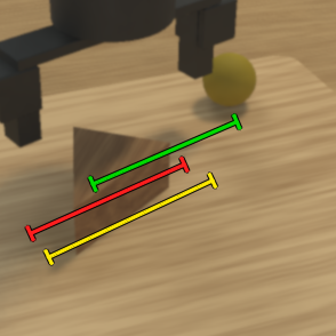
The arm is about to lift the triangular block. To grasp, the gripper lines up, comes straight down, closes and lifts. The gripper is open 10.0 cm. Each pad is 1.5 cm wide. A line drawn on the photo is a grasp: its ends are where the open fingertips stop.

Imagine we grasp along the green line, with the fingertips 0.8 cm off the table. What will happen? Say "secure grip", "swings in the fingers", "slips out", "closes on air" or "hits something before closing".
hits something before closing
